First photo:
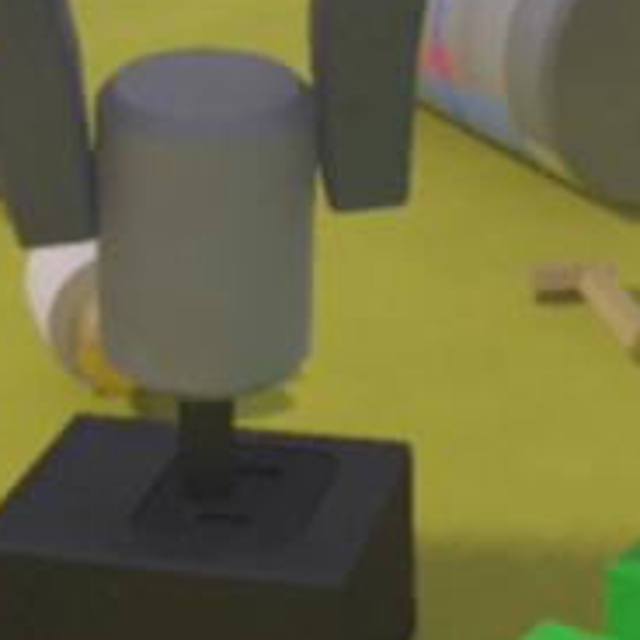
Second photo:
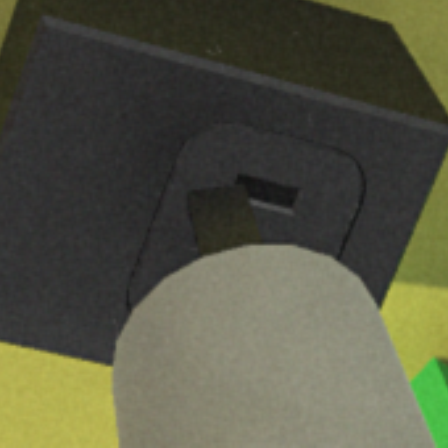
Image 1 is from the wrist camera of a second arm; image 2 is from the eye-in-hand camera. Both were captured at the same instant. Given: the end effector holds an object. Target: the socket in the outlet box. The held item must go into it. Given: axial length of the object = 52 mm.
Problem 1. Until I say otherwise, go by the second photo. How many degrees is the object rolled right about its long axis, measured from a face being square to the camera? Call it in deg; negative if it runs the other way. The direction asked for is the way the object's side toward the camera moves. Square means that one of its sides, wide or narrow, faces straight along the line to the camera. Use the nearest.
11.5
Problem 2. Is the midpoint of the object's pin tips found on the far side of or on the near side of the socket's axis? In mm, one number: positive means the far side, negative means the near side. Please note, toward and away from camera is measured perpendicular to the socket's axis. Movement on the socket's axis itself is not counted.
-2.8
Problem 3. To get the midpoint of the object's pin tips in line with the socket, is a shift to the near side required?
no
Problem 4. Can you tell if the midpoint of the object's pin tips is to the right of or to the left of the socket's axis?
left
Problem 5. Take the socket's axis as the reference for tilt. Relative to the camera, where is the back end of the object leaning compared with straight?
Away from the camera
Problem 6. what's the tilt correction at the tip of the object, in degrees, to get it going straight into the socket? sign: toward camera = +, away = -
-5.3°
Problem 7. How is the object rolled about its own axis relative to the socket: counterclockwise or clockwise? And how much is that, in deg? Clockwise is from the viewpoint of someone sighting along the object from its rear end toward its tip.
counterclockwise, 21.2°
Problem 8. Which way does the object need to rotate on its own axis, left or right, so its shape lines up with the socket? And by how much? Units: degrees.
right, 21.2°
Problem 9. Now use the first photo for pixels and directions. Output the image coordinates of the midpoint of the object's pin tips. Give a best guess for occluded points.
(206, 470)
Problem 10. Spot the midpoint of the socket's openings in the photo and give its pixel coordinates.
(237, 492)
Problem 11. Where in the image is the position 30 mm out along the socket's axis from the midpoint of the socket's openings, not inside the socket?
(224, 267)
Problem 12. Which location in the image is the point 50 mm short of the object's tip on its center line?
(206, 93)
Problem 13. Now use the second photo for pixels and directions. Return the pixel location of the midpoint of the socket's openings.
(246, 243)
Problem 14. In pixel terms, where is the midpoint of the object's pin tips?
(215, 240)
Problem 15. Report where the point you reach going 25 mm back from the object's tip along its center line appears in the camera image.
(262, 418)
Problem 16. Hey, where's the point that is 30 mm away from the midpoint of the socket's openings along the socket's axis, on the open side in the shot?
(296, 438)
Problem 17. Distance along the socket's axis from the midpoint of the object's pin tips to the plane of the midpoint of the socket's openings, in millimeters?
2.3 mm
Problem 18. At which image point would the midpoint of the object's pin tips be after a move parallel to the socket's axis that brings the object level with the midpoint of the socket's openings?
(212, 228)
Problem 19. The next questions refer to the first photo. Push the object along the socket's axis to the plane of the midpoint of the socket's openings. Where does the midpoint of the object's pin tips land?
(207, 486)
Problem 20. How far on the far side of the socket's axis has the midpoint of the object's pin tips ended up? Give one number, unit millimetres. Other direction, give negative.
2.1
